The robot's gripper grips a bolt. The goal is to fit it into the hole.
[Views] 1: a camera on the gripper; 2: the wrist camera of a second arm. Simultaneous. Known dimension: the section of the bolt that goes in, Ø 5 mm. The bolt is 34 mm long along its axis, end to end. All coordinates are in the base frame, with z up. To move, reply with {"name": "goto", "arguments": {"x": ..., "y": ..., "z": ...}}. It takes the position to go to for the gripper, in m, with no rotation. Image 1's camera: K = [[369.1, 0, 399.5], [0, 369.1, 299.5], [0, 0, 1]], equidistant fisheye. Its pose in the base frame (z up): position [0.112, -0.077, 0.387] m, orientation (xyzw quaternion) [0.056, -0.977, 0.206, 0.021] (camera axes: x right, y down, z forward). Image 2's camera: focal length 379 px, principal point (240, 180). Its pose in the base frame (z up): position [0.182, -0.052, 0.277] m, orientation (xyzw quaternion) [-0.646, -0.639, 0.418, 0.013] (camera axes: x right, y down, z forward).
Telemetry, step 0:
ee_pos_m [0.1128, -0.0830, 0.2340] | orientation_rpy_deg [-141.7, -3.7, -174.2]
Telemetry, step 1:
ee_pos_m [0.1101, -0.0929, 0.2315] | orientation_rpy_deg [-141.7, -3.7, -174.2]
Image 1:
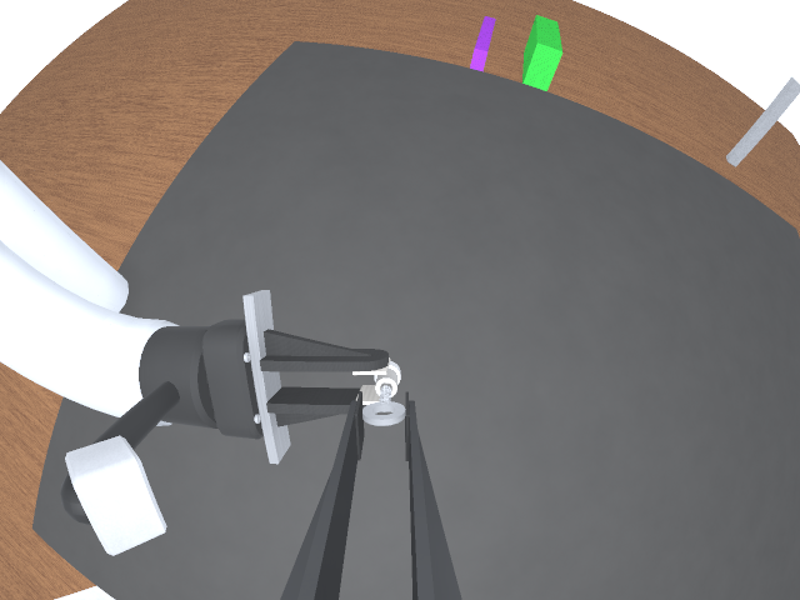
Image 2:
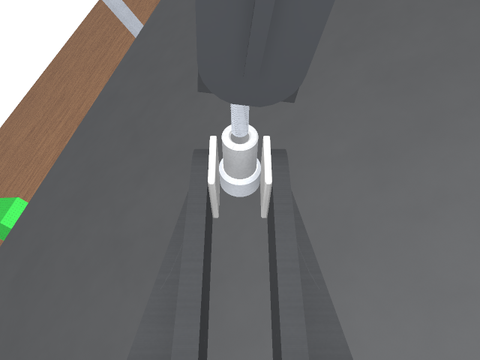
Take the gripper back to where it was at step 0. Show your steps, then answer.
Now at [0.1101, -0.0929, 0.2315]
Move by [0.0027, 0.0099, 0.0025]
x: 0.1101 + 0.0027 = 0.1128
y: -0.0929 + 0.0099 = -0.0830
z: 0.2315 + 0.0025 = 0.2340
Final answer: {"name": "goto", "arguments": {"x": 0.1128, "y": -0.0830, "z": 0.2340}}
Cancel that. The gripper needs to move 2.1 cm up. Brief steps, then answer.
Now at [0.1101, -0.0929, 0.2315]
Move by [0.0000, 0.0000, 0.0210]
x: 0.1101 + 0.0000 = 0.1101
y: -0.0929 + 0.0000 = -0.0929
z: 0.2315 + 0.0210 = 0.2525
Final answer: {"name": "goto", "arguments": {"x": 0.1101, "y": -0.0929, "z": 0.2525}}
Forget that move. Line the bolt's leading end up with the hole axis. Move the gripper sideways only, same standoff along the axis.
{"name": "goto", "arguments": {"x": 0.1101, "y": -0.0929, "z": 0.2315}}
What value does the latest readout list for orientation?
[-141.7, -3.7, -174.2]
